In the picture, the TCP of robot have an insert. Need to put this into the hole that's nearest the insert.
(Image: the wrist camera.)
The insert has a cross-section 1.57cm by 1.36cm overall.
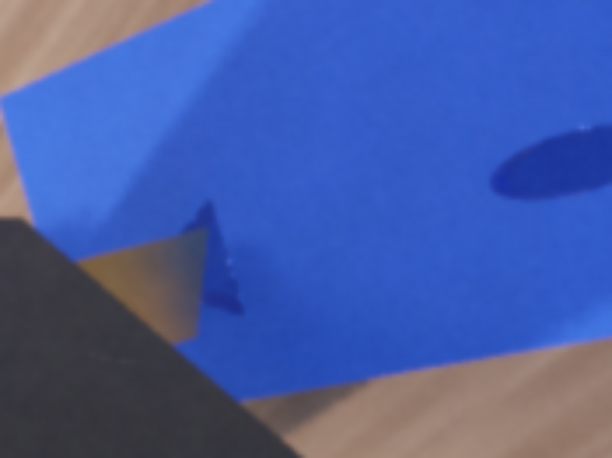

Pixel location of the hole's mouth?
(196, 266)
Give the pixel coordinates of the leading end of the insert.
(184, 269)
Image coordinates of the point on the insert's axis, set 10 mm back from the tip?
(125, 285)
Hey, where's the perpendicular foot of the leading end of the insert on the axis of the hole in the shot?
(184, 269)
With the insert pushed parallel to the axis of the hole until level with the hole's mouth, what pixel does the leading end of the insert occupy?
(196, 266)
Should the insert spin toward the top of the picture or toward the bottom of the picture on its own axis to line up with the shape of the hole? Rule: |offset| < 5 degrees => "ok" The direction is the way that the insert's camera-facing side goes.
up
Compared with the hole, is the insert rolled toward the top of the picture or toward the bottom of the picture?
down
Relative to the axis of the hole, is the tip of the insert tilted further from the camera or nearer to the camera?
nearer
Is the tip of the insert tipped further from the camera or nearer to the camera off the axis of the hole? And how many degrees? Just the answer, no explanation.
20 degrees nearer
